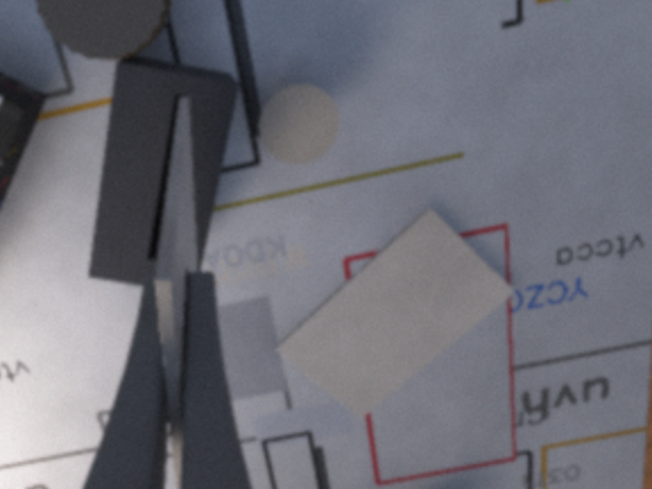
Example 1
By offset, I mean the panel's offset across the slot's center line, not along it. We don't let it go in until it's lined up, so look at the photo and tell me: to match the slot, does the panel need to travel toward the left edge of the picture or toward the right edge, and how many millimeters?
Toward the left edge, 8.4 mm

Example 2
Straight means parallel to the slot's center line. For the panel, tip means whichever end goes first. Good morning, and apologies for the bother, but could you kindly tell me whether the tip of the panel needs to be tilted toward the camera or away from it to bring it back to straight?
Away

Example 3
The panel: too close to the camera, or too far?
Too close

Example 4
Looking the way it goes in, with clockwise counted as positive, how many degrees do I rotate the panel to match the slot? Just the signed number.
+13

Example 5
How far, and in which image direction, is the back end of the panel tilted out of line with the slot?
2° to the left

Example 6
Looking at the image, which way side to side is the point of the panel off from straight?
Right
